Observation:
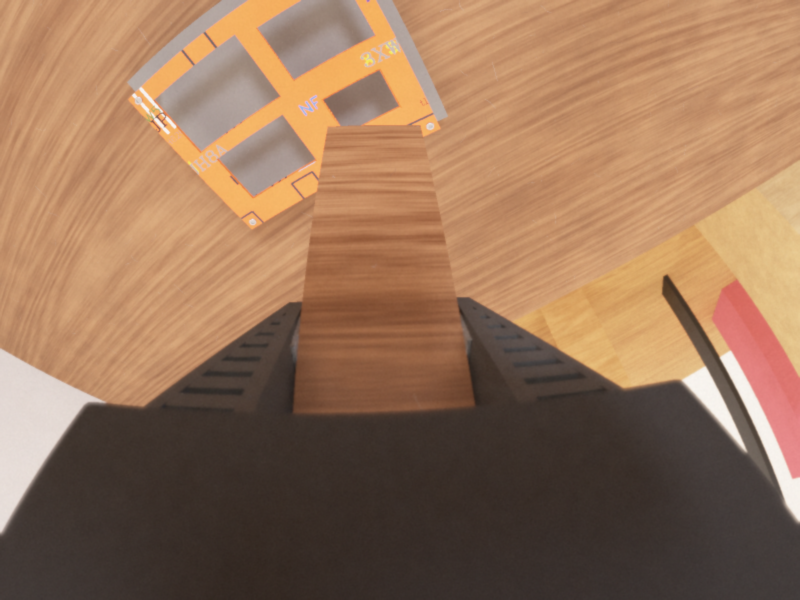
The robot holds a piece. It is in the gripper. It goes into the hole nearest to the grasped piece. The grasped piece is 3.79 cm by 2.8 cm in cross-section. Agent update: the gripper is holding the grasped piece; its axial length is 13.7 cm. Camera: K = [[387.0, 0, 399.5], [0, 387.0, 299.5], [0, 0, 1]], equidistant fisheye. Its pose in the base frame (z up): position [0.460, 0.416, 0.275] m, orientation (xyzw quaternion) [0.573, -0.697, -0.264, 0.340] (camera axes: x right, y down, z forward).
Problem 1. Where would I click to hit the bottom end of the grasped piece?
(374, 153)
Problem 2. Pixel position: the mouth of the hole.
(361, 103)
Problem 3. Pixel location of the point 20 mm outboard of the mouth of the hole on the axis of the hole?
(365, 115)
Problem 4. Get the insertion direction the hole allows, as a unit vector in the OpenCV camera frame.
[-0.17, -0.76, 0.63]
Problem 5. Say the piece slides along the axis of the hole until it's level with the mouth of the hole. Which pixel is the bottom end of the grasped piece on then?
(358, 92)
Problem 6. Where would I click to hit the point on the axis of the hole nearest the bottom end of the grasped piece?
(379, 168)
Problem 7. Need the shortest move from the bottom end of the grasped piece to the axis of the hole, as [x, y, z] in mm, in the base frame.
[-8.0, -0.9, 0.0]
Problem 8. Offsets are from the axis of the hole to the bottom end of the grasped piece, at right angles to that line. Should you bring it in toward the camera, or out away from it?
Out away from it
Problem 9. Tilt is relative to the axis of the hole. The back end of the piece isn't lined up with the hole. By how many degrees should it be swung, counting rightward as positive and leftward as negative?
+6.7°
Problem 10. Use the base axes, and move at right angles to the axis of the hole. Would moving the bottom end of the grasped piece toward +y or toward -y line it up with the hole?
-y
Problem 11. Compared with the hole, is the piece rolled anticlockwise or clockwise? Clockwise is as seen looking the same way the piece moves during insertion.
Clockwise
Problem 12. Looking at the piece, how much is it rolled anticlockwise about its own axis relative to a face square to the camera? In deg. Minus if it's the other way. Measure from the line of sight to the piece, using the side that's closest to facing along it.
-0.8
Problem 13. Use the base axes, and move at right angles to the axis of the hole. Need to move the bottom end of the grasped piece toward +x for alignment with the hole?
No
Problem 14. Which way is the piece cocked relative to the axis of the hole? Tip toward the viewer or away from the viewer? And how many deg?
2.2° toward
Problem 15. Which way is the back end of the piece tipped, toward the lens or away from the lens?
Away from the lens
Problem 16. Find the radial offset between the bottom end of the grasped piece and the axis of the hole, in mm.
8.1
